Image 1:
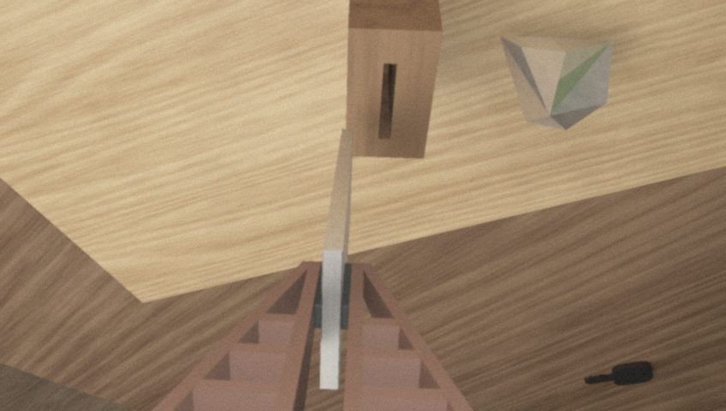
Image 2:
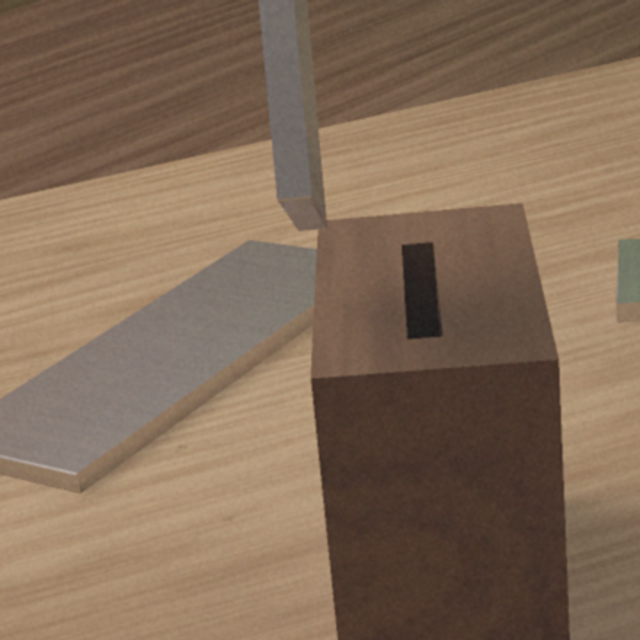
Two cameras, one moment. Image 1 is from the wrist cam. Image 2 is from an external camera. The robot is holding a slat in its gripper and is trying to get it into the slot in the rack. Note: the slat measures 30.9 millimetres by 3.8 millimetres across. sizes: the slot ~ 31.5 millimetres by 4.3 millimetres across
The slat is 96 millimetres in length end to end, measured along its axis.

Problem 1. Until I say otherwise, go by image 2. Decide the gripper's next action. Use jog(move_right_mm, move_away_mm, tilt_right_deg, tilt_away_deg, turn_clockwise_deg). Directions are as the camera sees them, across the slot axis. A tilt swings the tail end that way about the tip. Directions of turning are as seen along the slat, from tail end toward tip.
jog(13.3, 16.3, 0, -27, 0)

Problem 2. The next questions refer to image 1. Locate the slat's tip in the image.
(346, 173)

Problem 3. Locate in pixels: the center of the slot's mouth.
(387, 103)

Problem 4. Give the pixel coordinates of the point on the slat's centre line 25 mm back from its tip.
(343, 199)

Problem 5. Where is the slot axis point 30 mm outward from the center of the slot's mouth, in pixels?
(388, 165)

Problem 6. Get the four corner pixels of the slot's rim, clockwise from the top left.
(383, 63), (397, 63), (390, 139), (378, 138)

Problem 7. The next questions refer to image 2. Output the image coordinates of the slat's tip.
(304, 215)

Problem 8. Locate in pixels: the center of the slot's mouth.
(420, 287)

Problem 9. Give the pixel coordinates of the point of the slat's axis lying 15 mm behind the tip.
(292, 87)

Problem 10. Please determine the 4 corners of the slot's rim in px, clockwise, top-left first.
(401, 244), (433, 241), (443, 336), (406, 339)

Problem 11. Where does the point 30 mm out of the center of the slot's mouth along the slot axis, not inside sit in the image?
(404, 57)

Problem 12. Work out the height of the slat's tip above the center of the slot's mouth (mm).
17.1

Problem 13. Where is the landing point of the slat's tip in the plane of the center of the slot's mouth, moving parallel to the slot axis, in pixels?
(317, 349)

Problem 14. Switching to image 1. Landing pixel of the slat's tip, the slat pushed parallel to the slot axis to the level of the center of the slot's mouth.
(347, 139)

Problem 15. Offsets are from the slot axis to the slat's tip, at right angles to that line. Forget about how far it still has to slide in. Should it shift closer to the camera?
Yes

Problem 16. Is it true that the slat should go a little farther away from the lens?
No
